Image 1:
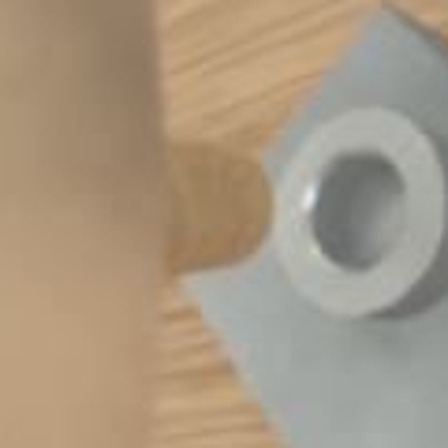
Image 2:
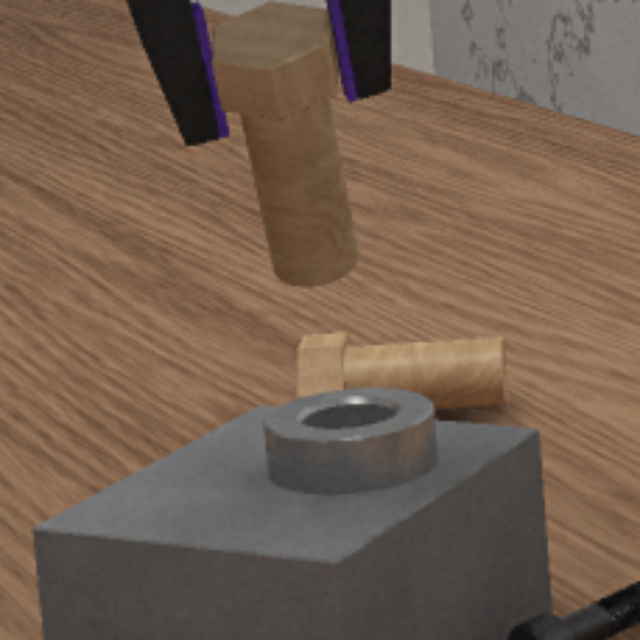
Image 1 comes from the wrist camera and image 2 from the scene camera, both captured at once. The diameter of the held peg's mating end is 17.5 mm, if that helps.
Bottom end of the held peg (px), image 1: (214, 205)
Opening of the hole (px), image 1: (352, 210)
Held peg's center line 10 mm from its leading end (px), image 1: (180, 205)
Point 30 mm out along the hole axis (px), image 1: (224, 178)
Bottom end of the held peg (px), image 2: (316, 261)
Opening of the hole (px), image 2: (348, 412)
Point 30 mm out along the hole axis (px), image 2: (336, 267)
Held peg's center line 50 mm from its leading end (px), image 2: (273, 47)
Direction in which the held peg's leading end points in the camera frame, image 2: [0.11, 0.86, 0.50]
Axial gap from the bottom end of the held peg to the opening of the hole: 32 mm
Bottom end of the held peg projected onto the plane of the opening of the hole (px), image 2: (329, 416)
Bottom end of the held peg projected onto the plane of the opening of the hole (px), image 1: (352, 235)
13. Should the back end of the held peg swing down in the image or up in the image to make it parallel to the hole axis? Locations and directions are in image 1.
Up
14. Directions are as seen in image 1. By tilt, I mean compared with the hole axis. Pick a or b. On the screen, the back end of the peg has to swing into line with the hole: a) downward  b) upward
b
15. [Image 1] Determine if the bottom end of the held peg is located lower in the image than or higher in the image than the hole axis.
Lower
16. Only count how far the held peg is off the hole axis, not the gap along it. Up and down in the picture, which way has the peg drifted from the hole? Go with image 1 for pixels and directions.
Down
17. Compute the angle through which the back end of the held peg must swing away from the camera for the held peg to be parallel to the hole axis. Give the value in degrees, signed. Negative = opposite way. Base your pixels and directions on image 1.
21
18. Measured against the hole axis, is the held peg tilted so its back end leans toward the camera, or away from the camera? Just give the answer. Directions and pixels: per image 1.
Toward
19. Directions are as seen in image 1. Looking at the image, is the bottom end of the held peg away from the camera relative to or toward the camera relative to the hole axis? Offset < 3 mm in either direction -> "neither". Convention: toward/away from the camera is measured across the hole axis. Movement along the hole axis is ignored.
neither
